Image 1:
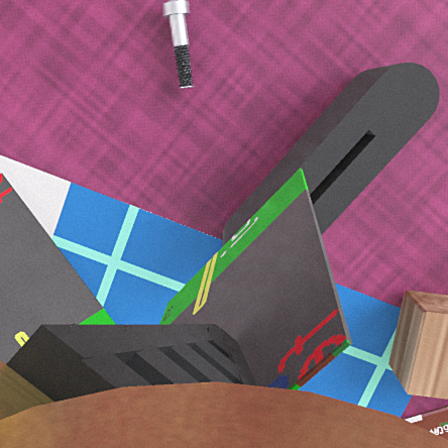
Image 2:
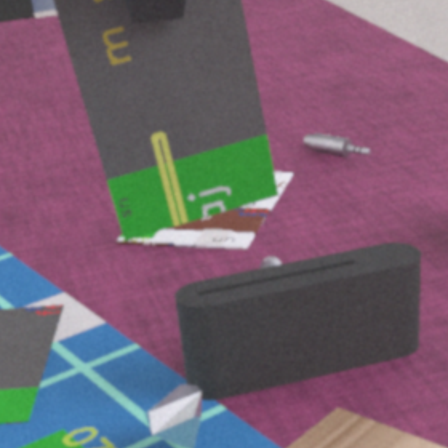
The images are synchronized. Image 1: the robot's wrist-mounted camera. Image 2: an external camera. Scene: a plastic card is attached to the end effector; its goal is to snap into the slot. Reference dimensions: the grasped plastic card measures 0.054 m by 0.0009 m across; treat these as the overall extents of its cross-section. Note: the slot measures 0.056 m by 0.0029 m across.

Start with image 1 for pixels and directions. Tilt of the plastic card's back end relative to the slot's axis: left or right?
left
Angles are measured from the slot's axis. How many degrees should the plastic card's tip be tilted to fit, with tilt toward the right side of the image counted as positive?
-5°
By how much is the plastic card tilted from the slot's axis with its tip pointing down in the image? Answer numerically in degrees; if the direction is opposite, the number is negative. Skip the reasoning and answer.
-5
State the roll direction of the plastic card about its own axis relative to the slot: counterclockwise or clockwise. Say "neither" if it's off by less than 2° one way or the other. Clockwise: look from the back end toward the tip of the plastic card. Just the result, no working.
neither
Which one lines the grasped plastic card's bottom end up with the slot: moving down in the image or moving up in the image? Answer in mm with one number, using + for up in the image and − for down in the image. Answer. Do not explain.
6
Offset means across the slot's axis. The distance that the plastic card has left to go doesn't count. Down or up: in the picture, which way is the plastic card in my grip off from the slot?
down
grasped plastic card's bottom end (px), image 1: (231, 239)
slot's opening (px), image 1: (309, 202)
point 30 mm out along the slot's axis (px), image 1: (327, 225)
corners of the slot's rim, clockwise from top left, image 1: (368, 129), (375, 136), (252, 270), (245, 265)
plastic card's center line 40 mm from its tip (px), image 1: (219, 306)
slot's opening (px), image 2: (277, 277)
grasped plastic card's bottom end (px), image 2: (202, 217)
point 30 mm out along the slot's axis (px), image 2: (271, 192)
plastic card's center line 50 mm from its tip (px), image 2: (165, 67)
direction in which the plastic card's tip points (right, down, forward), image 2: [0.18, 0.79, 0.59]
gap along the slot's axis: 20 mm
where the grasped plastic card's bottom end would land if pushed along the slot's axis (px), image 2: (208, 272)
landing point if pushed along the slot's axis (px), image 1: (230, 222)
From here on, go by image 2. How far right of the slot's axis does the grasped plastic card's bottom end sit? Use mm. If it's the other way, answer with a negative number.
-23
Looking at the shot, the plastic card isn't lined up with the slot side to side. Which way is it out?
Left
